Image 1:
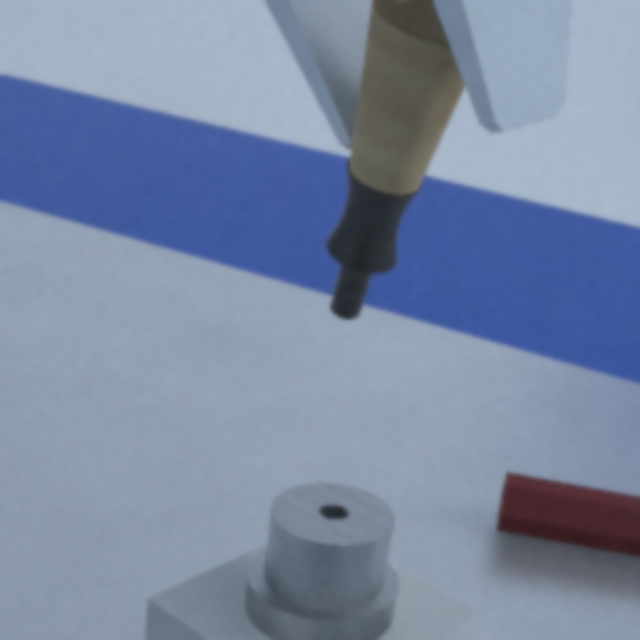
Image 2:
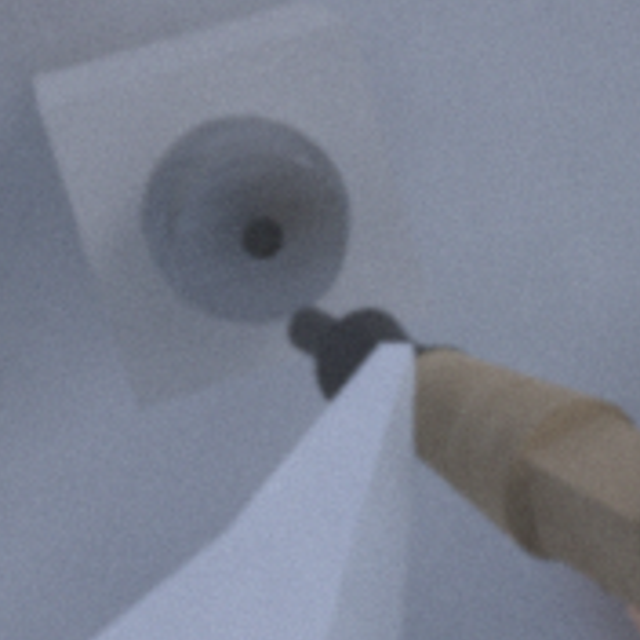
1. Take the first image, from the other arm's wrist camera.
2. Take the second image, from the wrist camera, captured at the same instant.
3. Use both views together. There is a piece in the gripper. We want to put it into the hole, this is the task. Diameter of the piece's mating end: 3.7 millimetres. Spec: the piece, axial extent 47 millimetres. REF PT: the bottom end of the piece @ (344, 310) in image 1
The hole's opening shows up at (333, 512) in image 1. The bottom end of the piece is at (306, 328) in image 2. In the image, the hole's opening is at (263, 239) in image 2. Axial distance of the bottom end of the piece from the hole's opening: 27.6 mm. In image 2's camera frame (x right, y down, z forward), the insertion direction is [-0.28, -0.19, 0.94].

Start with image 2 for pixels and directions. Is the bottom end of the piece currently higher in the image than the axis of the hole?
no

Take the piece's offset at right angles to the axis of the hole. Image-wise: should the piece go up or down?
Up

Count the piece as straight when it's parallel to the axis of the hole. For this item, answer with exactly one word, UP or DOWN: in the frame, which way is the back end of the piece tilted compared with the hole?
DOWN

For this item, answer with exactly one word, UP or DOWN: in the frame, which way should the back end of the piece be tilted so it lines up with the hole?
UP

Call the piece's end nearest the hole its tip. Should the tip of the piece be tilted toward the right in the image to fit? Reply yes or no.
yes

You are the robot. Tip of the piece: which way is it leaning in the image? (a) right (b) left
b

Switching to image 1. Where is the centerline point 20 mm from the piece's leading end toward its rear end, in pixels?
(387, 163)

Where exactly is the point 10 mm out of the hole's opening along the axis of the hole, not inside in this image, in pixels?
(343, 442)

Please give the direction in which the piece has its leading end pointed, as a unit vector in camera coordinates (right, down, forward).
[-0.31, 0.72, 0.62]

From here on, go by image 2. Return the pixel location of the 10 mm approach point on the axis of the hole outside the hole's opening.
(277, 258)

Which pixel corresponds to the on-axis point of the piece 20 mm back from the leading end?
(443, 406)

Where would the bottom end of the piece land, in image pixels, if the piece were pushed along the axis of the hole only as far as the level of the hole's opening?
(261, 264)

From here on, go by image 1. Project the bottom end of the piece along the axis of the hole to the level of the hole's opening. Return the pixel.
(317, 515)
